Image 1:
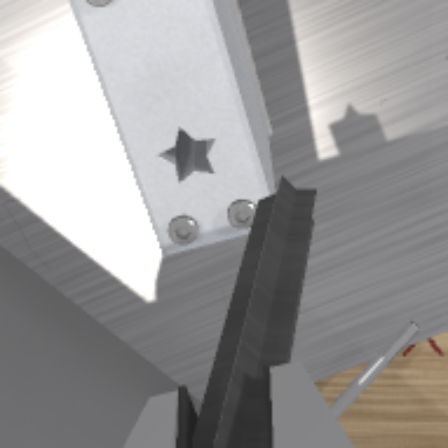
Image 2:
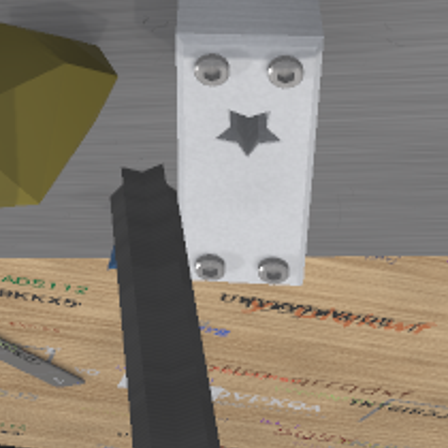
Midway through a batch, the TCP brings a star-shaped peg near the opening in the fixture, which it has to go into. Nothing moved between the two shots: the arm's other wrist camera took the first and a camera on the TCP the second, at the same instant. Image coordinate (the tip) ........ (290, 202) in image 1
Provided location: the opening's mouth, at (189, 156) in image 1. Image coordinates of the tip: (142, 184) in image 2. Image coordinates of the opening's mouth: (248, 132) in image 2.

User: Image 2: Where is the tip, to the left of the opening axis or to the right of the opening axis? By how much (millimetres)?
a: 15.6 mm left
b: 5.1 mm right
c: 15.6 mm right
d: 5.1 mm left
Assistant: a
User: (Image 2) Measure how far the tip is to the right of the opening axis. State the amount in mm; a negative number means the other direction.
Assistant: -15.6
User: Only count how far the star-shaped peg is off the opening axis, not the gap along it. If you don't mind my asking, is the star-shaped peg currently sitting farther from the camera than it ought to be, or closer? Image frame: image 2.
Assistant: closer
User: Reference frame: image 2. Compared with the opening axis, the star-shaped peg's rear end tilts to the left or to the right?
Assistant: right
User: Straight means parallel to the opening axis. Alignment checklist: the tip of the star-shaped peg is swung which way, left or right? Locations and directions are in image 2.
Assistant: left
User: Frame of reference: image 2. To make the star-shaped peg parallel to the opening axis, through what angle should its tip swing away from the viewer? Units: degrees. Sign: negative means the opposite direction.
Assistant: 0.4
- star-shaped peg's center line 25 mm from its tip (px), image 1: (271, 285)
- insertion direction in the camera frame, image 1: [-0.01, -0.52, 0.85]
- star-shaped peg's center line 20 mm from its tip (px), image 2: (158, 303)
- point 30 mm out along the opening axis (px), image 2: (253, 288)
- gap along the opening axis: 17.3 mm
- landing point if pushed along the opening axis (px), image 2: (150, 104)
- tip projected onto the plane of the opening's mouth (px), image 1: (283, 159)
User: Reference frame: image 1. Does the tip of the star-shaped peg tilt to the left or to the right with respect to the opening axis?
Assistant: right
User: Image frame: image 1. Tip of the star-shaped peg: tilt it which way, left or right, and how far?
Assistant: 9.6° to the left
